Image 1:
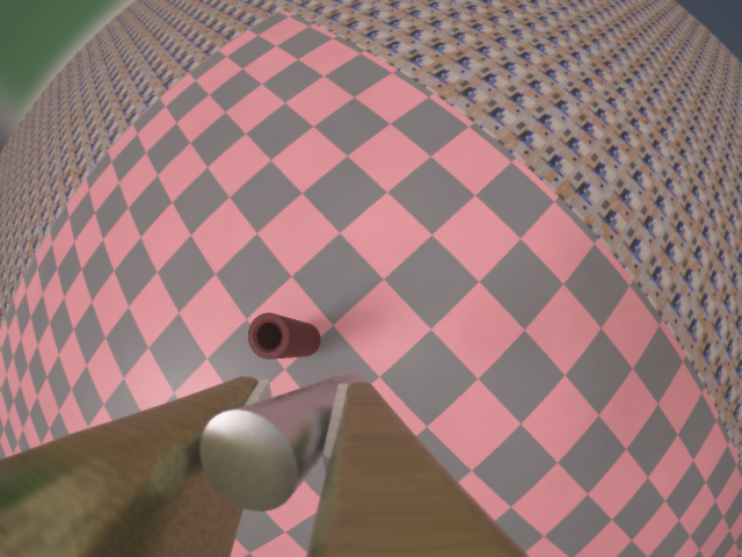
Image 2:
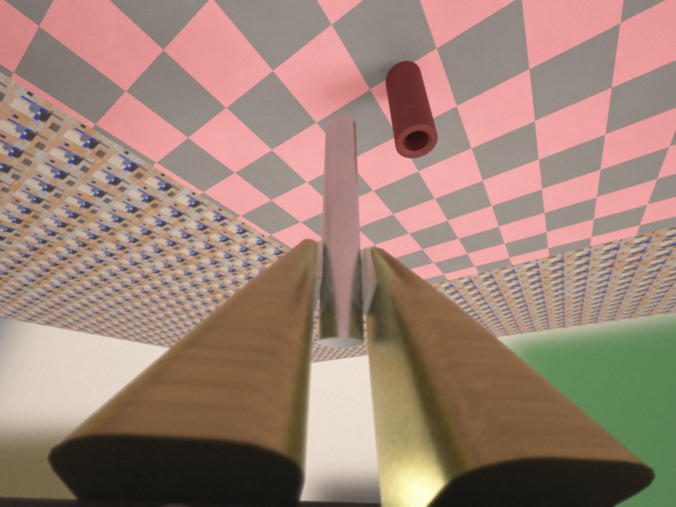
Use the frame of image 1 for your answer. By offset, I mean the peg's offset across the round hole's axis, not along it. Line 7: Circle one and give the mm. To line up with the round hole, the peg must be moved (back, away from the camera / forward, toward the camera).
Back, away from the camera, 35.8 mm

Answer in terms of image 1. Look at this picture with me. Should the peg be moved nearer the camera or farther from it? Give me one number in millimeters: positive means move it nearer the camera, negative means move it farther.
-35.8 mm

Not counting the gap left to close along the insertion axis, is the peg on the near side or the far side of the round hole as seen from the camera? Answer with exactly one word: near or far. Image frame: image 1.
near

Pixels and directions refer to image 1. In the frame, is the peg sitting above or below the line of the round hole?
Below

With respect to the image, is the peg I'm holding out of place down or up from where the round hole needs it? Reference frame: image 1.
down
